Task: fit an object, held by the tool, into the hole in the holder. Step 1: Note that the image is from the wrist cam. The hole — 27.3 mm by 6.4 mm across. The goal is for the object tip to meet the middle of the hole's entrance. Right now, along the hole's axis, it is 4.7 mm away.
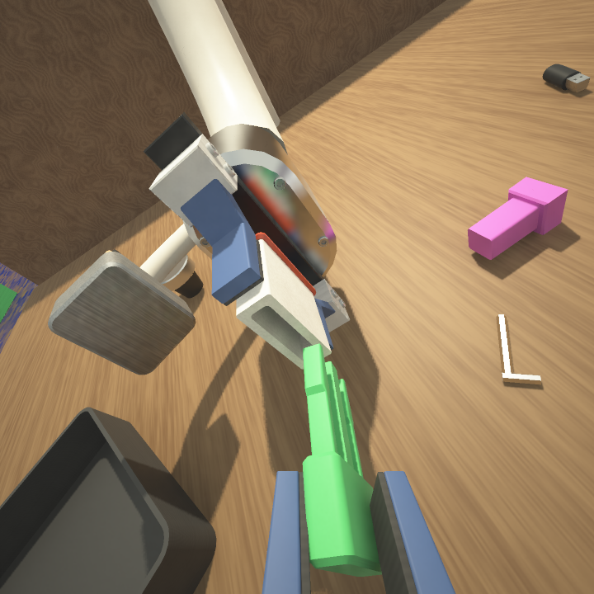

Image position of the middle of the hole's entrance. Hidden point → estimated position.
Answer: (287, 336)
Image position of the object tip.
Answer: (325, 366)
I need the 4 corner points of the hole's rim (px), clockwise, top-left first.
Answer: (249, 316), (267, 304), (321, 352), (304, 362)
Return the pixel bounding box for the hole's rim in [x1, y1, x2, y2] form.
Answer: [249, 304, 321, 362]
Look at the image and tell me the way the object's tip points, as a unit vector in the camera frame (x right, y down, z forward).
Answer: [-0.05, -0.68, 0.73]
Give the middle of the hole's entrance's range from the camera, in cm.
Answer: 9.0 cm
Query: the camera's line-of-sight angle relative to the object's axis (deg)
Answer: 57
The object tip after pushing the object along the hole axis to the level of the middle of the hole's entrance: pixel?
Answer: (322, 355)
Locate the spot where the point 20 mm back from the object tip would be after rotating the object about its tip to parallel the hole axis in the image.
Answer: (343, 429)
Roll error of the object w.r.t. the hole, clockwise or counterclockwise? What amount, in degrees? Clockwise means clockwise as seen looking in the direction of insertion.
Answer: 10° clockwise
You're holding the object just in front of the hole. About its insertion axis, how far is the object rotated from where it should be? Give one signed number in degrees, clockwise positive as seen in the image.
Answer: +10°
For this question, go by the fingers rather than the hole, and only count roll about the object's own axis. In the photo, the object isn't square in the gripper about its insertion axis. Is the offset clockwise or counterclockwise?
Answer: Counterclockwise
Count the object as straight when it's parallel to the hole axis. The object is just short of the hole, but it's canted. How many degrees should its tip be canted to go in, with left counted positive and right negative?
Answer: +6°
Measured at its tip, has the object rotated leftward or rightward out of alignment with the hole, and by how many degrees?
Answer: Rightward, 6°
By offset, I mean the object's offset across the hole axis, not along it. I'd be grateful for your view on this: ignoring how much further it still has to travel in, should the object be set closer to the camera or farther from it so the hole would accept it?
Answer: closer
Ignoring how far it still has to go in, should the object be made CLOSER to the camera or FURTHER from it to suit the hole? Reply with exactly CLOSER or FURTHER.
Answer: CLOSER
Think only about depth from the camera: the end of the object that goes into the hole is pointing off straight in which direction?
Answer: Toward the camera
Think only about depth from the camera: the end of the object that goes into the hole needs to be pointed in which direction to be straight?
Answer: Away from the camera
